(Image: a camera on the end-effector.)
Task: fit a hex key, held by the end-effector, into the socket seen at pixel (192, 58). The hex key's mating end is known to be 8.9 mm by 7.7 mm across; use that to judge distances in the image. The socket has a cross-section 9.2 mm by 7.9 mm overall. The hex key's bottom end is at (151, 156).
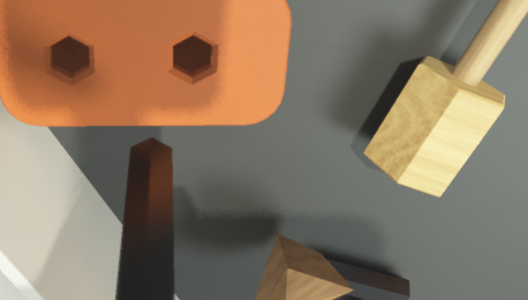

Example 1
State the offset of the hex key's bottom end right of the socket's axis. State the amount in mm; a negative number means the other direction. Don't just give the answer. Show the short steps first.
Tip at (151, 156), socket at (192, 58)
Gap along the axis ≈ 17.2 mm
Pushed straight in, it lands at (151, 114)
Its miss has a component of 44.3 px left
Scale that way ≈ 4.9 px/mm
Offset = 44.3 / 4.9 = 9.0 mm
So: -9.0
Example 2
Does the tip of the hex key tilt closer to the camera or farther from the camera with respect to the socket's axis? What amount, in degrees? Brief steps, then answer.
If it were straight, the hex key would be seen about 31° from end-on
It's seen about 30° from end-on
Its rear end leans 31 - 30 = 1° closer to the camera, so its tip points farther from the camera
So: 1 degree farther
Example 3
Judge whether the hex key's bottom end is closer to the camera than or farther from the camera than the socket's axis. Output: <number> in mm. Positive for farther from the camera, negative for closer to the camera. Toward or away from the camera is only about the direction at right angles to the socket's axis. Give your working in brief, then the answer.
Tip at (151, 156), socket at (192, 58)
Gap along the axis ≈ 17.2 mm
Pushed straight in, it lands at (151, 114)
Its miss has a component of 53.7 px farther from the camera
Scale that way ≈ 4.48 px/mm
Offset = 53.7 / 4.48 = 12.0 mm
So: 12.0
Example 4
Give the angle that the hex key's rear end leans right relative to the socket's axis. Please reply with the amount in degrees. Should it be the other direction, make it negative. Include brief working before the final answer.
Tip at (151, 156)
30 mm back along its center line: (147, 259)
If it were straight, that would be at (150, 261)
The difference has a component of 3.3 px left
At about 6.85 px/mm, that's 3.3 / 6.85 = 0.5 mm
Its rear end leans asin(0.5 / 30) = 1° that way, so its tip points right
So: -1
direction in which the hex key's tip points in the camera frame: [0.03, -0.49, 0.87]
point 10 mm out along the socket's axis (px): (195, 78)
